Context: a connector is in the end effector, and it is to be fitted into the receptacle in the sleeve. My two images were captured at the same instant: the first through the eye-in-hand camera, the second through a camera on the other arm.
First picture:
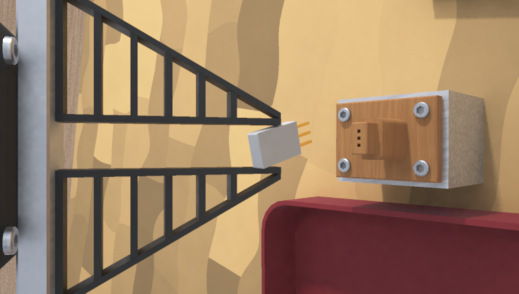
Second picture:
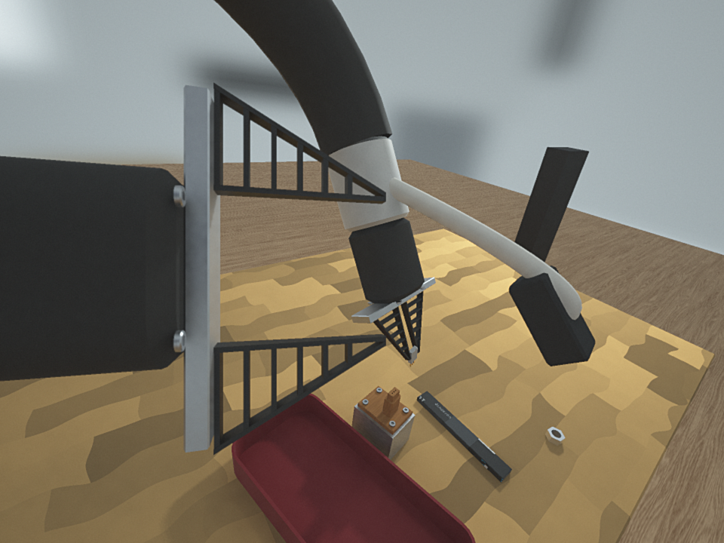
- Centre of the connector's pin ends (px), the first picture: x=309, y=132
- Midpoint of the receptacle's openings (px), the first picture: x=358, y=138
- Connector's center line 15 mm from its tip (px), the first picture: x=273, y=144
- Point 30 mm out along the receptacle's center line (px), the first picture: x=306, y=136
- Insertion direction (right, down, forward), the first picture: [0.71, 0.00, 0.71]
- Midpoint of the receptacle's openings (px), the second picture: x=393, y=391
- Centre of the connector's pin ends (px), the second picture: x=412, y=364
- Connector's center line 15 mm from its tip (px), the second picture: x=412, y=354
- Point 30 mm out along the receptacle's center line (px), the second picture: x=398, y=369
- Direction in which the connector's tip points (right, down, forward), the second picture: [0.04, 0.78, 0.62]
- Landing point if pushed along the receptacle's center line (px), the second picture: x=404, y=398
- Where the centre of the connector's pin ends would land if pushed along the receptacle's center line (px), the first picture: x=389, y=135
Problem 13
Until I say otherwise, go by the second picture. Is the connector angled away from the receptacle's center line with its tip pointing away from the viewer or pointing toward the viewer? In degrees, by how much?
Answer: 13° away
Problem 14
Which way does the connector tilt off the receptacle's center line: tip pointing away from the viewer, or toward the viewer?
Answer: Away
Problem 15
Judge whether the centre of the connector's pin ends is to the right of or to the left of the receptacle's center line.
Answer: Right
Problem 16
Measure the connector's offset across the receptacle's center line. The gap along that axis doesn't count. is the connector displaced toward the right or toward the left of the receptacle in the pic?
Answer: toward the right
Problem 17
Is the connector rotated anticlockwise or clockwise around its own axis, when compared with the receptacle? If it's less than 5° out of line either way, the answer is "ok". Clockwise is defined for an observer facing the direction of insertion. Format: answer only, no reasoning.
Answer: ok
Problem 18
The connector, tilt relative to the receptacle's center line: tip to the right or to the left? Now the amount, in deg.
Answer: 6° right
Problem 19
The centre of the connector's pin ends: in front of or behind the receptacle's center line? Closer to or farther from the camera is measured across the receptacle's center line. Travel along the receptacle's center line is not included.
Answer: In front
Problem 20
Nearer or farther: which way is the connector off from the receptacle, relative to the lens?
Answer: Nearer
